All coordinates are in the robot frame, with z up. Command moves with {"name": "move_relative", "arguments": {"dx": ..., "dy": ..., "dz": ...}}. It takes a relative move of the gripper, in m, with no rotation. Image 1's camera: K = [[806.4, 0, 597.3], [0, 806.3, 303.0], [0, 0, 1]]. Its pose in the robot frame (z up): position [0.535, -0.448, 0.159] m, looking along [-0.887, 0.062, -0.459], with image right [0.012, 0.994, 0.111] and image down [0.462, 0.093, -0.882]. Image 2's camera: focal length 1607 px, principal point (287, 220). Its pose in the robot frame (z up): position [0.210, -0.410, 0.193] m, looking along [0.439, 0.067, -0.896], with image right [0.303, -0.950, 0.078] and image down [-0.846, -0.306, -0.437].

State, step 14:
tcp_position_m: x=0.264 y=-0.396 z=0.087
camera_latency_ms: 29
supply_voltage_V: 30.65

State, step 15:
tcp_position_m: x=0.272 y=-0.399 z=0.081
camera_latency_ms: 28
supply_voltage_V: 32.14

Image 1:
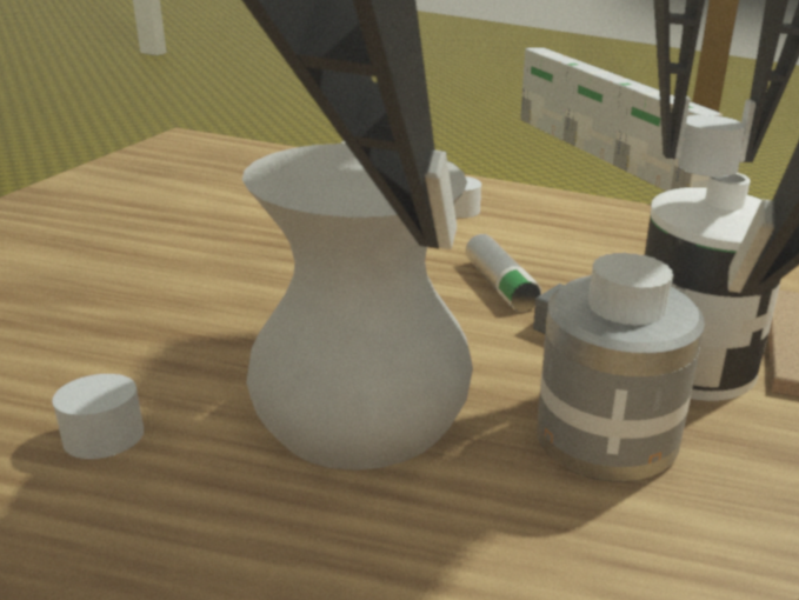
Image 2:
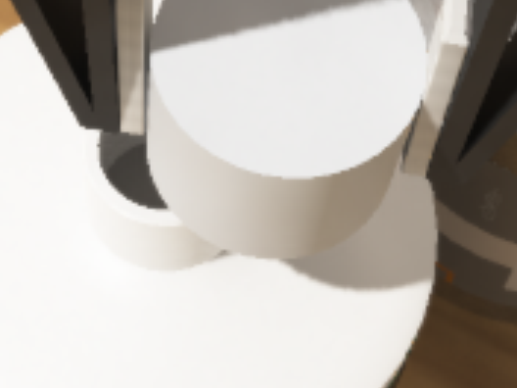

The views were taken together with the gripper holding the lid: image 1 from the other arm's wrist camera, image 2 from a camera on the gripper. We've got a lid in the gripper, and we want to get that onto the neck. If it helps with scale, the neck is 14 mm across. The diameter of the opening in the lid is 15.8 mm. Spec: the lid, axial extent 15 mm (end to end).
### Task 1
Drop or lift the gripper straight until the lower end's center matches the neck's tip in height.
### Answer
{"name": "move_relative", "arguments": {"dx": 0.000, "dy": 0.000, "dz": -0.003}}
